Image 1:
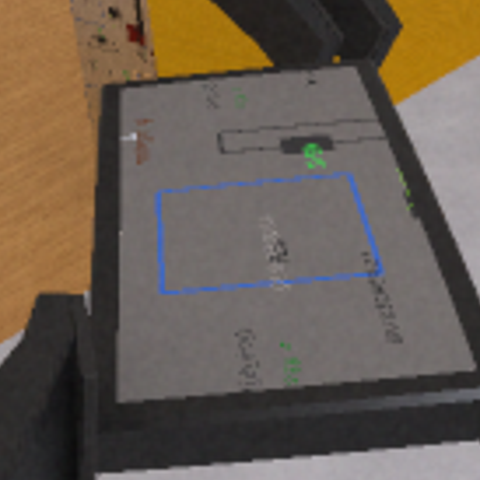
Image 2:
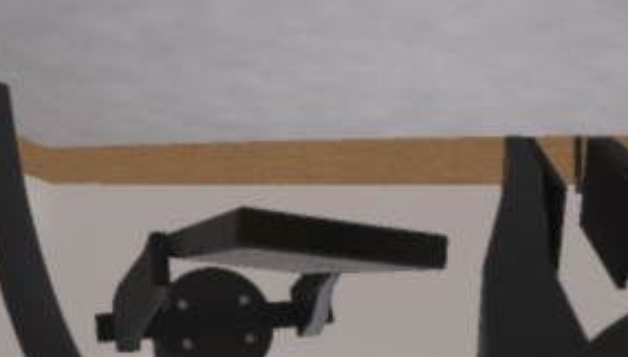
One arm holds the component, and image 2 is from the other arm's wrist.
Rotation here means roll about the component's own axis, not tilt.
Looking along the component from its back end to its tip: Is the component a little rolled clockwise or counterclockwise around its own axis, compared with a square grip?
counterclockwise
